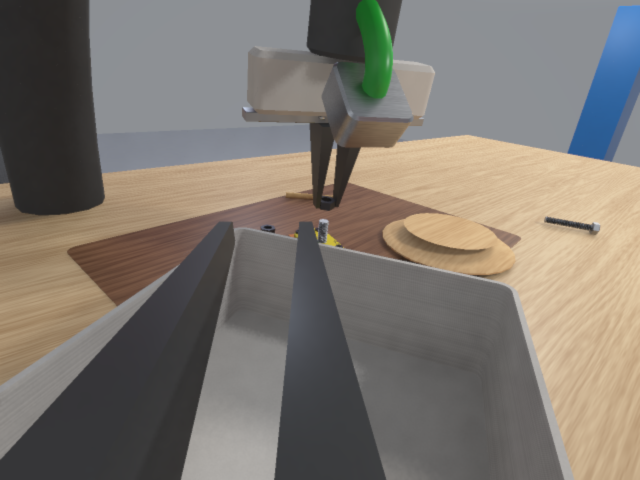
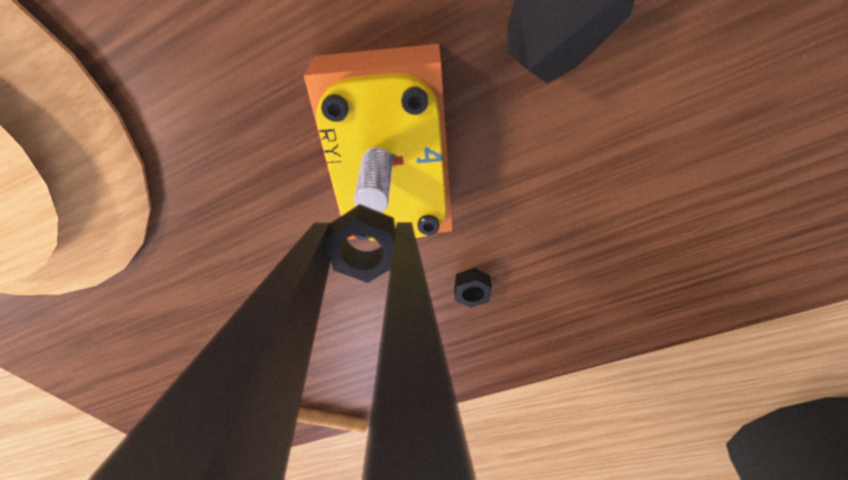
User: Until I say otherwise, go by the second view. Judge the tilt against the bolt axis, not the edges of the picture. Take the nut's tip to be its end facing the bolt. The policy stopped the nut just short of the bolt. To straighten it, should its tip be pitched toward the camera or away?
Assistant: Its tip should be pitched toward the camera.
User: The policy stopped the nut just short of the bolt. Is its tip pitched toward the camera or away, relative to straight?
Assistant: Its tip is pitched away from the camera.
